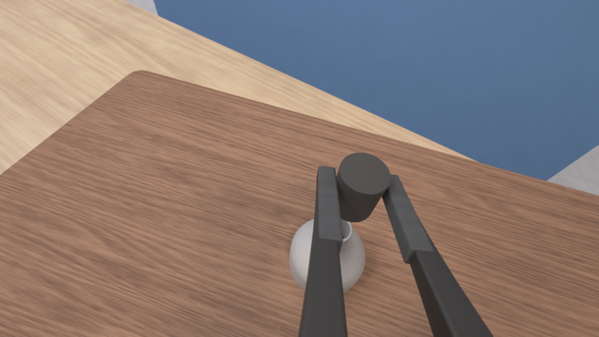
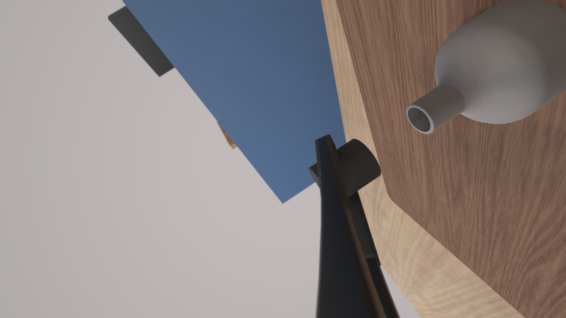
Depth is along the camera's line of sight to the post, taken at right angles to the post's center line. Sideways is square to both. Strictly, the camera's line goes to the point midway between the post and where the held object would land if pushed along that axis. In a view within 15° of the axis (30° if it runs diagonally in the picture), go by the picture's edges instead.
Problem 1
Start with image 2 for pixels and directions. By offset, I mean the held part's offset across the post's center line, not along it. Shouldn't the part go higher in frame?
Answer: Yes
